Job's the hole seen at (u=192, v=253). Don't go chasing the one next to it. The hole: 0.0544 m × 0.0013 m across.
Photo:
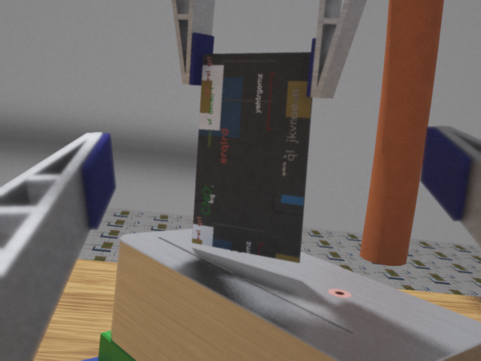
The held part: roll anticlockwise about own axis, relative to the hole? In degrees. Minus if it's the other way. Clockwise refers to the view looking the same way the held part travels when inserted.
18.3
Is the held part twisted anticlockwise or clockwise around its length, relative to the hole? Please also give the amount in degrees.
Anticlockwise, 18.3°
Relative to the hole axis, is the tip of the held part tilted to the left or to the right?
Right
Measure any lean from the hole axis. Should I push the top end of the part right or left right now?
Right
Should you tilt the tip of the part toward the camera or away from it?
away
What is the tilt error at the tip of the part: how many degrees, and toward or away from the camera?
4.0° toward the camera
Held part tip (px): (242, 252)
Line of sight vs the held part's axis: 78.1°
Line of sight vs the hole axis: 73.5°
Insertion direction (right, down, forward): [-0.12, 0.98, 0.15]
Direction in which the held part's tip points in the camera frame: [-0.07, 0.99, 0.08]
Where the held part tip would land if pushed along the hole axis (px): (241, 262)
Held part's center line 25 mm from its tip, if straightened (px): (250, 196)
